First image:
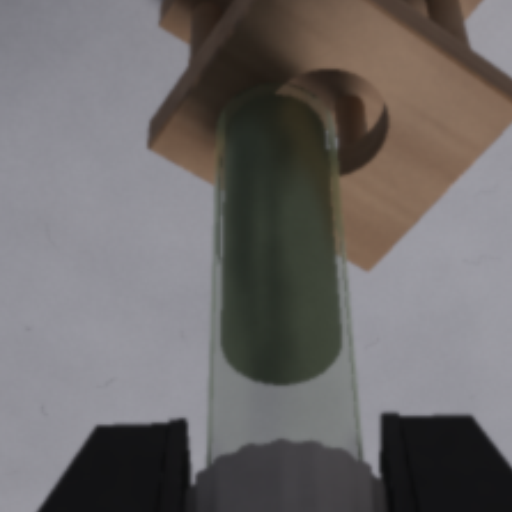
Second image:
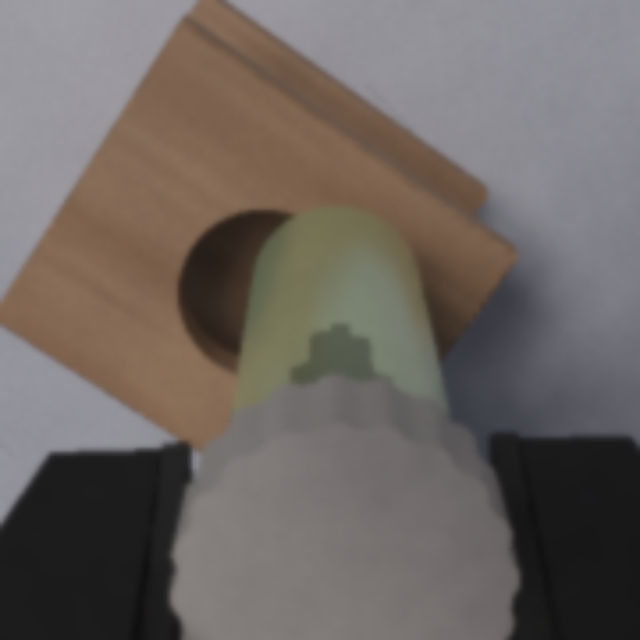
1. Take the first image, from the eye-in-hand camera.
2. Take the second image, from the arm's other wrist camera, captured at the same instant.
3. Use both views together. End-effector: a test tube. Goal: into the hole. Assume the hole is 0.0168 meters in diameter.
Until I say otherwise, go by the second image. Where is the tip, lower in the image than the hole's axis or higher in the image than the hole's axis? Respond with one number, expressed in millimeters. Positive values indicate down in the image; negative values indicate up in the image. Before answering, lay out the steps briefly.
Tip at (336, 287), hole at (264, 296)
Gap along the axis ≈ 0.2 mm
Pushed straight in, it lands at (336, 286)
Its miss has a component of 8.9 px up in the image
Scale that way ≈ 10.22 px/mm
Offset = 8.9 / 10.22 = 0.9 mm
=> -0.9
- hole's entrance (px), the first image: (326, 125)
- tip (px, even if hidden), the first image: (275, 132)
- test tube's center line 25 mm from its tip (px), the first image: (278, 250)
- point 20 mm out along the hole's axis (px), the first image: (333, 217)
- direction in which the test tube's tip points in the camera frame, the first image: [-0.03, -0.76, 0.65]
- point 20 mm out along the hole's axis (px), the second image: (257, 351)
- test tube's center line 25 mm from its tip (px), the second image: (338, 357)
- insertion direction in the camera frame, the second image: [-0.02, -0.36, 0.93]
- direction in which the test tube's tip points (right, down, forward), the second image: [-0.02, -0.36, 0.93]
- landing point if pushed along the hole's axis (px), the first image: (275, 131)

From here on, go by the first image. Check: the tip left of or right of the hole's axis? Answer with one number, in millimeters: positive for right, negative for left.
-6.9

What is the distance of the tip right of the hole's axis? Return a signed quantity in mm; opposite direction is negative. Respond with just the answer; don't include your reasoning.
-6.9

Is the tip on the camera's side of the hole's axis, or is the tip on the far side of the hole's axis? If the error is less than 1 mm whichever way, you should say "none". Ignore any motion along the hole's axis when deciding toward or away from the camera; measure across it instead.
none
